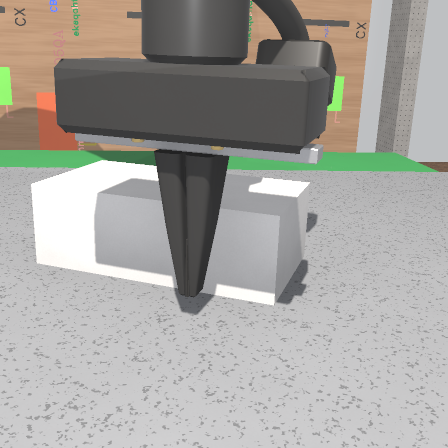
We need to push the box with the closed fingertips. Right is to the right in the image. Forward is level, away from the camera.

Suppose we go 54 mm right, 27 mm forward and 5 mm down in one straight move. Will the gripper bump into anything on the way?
Yes.
